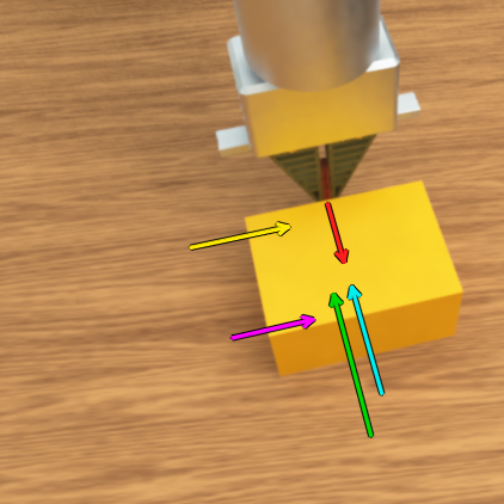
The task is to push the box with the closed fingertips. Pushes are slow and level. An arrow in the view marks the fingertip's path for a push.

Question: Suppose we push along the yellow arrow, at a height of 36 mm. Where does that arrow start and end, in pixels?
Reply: From (191, 247) to (288, 226)

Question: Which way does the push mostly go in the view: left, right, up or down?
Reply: right

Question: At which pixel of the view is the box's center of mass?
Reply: (351, 277)

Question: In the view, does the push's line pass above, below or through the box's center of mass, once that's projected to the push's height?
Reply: Above it

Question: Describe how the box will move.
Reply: It slides, and turns clockwise by about 15° (seen from above).
